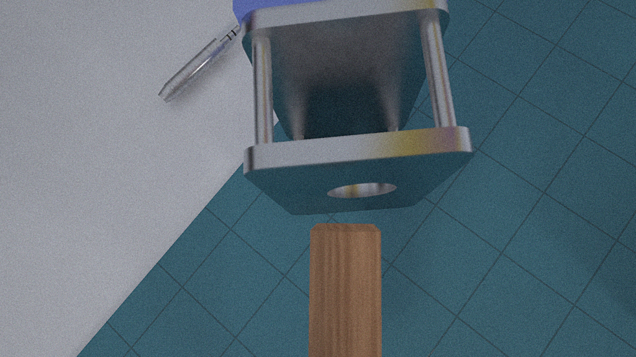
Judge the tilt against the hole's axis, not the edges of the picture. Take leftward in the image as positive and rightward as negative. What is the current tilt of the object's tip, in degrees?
-5°
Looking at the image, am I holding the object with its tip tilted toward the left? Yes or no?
No
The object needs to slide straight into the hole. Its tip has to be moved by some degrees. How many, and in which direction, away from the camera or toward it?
7 degrees, away from the camera.
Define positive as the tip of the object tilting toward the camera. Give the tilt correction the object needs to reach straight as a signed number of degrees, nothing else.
-7
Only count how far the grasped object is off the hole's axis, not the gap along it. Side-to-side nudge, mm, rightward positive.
5.9 mm
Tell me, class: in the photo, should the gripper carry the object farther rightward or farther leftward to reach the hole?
It should carry it farther rightward.
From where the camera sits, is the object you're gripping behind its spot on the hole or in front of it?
In front
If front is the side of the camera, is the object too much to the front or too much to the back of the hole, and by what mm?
Too much to the front, 11.2 mm.
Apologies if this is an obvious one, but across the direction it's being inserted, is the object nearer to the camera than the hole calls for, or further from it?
nearer
